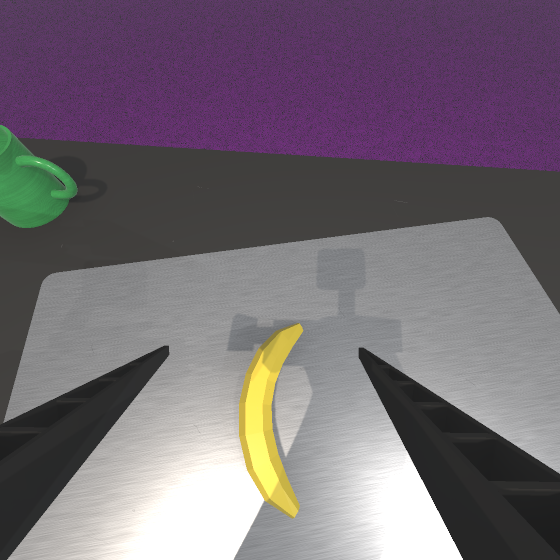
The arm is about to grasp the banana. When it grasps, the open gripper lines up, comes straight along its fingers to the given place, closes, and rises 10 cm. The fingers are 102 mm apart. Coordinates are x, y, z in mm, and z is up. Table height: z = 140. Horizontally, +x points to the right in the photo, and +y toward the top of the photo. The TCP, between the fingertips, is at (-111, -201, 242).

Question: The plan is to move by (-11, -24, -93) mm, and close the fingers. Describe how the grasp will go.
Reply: It's held firmly, and lifts cleanly.

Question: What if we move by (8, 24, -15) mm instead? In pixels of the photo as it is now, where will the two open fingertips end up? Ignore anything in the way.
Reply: (198, 316) and (360, 317)

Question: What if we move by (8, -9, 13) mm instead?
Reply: (171, 364) and (384, 366)

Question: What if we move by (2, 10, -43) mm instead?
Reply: (197, 348) and (343, 349)

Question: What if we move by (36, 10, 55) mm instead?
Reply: (215, 292) and (493, 294)

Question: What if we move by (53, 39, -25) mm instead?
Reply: (270, 299) and (418, 300)

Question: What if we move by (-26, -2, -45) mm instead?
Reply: (156, 365) and (303, 367)

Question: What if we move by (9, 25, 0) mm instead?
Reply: (191, 306) and (367, 308)

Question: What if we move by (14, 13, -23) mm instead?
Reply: (209, 336) and (368, 338)
